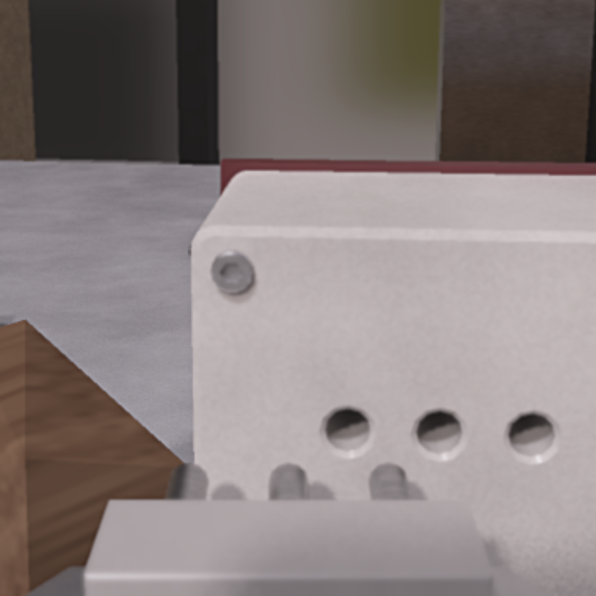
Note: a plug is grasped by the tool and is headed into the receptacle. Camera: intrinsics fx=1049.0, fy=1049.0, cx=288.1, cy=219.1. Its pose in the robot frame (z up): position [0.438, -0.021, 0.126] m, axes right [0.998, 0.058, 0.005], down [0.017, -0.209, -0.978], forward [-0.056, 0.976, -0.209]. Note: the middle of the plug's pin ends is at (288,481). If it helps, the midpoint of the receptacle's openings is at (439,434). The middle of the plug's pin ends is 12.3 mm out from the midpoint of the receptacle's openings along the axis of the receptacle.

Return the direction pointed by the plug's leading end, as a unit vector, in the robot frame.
[-0.06, 1.00, 0.01]
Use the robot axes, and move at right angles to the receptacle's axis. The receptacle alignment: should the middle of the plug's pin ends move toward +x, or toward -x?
+x
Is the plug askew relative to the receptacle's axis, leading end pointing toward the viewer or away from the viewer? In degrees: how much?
Toward, 1°
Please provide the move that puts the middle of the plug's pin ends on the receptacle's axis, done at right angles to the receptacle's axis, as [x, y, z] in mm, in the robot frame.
[19.1, 0.0, 1.2]
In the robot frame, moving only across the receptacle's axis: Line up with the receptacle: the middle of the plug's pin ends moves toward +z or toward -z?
+z
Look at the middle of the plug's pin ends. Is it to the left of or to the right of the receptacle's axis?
Left
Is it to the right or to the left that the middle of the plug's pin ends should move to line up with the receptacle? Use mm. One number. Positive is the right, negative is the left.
+19.1
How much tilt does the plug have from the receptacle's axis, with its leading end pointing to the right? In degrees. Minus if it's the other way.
-3
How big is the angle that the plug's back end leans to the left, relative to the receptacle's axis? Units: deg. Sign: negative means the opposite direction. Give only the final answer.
-3
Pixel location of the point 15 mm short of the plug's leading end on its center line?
(288,546)
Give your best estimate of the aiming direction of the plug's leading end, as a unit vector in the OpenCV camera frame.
[0.00, -0.22, 0.97]
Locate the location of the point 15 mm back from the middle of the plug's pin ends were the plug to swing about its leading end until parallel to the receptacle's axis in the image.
(280,544)
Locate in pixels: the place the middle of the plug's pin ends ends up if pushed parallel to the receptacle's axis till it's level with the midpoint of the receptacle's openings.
(293,439)
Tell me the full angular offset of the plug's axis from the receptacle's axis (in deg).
3°
